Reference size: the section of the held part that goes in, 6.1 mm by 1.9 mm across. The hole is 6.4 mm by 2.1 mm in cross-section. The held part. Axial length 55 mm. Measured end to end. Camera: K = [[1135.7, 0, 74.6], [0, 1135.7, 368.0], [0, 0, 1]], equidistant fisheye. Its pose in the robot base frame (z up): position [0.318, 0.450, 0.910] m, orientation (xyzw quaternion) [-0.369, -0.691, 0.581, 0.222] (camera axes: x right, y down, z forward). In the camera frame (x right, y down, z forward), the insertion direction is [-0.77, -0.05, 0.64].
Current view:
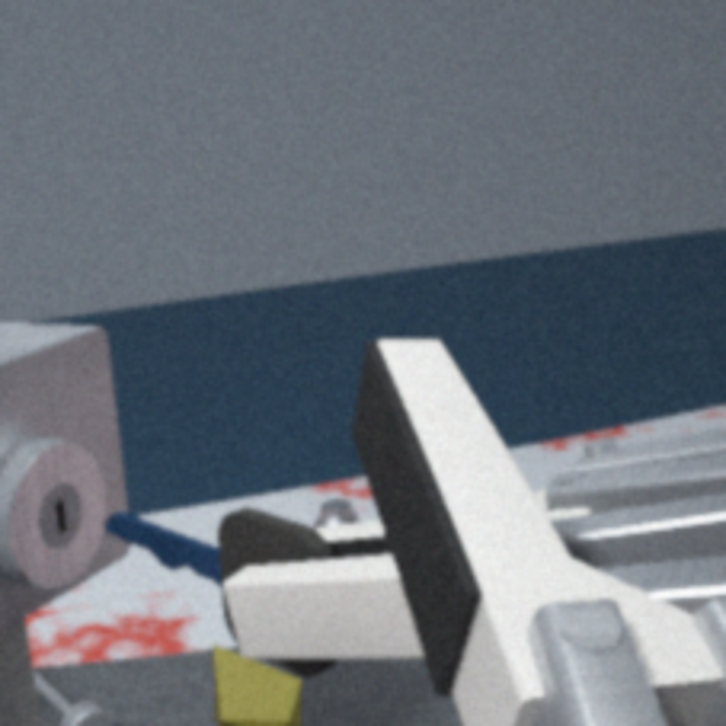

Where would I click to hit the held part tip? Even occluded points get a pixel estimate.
(109, 525)
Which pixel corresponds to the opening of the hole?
(60, 516)
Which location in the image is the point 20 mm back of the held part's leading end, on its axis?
(177, 552)
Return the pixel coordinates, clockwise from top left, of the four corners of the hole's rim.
(54, 502), (62, 498), (66, 530), (59, 534)
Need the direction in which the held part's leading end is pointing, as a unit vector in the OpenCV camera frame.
[-0.52, -0.11, 0.84]
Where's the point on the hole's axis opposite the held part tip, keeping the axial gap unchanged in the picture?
(109, 525)
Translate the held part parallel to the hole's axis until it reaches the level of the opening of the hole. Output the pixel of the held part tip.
(60, 516)
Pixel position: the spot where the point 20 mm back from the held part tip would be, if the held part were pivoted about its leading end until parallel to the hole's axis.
(205, 541)
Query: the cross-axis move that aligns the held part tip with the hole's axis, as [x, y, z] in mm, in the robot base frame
[0.0, 0.0, 0.0]
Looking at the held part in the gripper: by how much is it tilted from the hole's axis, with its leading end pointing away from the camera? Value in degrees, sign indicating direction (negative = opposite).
+17
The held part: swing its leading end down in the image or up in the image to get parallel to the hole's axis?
Down
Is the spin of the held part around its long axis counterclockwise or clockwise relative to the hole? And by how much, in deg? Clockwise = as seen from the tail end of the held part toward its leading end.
Unclear from this view: somewhere between 31 degrees clockwise and 4 degrees counterclockwise. I'd look again from closer, or from another side.
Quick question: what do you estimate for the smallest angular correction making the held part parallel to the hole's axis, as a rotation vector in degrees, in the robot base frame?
[-1, 0, 19]
